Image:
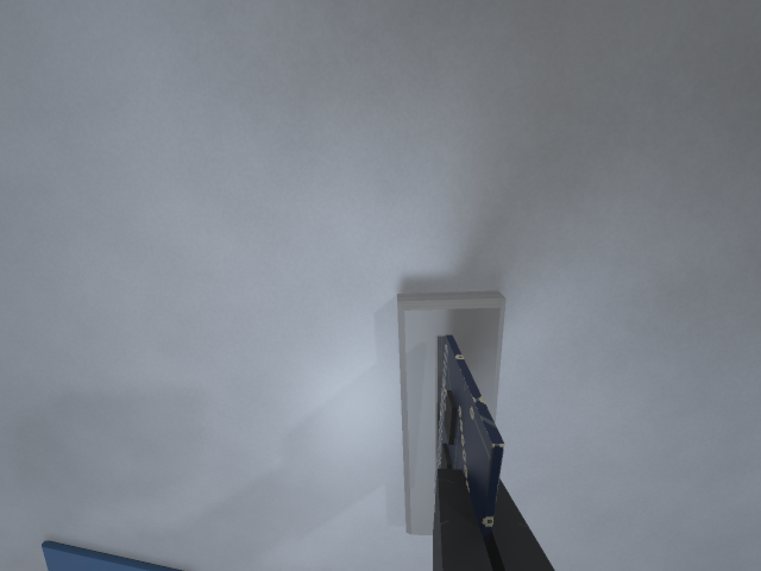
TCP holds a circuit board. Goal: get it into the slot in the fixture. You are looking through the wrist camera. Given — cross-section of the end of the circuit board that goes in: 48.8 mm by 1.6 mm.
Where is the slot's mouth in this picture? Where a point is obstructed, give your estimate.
[440, 415]
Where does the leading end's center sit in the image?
[442, 420]
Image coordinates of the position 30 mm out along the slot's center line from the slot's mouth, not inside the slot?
[461, 528]
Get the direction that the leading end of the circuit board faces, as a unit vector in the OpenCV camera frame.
[0.04, -0.30, 0.95]
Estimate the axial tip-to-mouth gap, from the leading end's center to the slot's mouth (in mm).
5.6 mm
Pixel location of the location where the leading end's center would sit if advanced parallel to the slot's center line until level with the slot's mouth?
[439, 405]
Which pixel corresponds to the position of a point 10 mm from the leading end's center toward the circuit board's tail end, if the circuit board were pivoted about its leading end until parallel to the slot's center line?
[448, 451]
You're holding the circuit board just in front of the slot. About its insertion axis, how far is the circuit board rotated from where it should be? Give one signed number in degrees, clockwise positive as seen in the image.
+3°
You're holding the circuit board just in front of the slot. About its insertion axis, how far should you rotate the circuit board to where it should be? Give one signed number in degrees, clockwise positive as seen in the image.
-3°
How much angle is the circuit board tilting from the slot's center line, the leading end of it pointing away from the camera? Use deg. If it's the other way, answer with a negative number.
1
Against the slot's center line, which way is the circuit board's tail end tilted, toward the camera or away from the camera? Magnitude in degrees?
Toward, 1°
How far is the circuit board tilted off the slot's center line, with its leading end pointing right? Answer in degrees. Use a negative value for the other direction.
-2
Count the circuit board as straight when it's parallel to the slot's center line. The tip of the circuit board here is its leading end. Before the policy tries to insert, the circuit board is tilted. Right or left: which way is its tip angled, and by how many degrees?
Left, 2 degrees
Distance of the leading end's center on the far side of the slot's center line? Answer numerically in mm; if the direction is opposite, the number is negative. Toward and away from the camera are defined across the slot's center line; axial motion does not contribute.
-3.5
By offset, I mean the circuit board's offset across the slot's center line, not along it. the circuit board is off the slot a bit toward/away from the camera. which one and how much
toward, 3.5 mm
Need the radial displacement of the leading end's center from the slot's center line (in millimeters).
3.5 mm
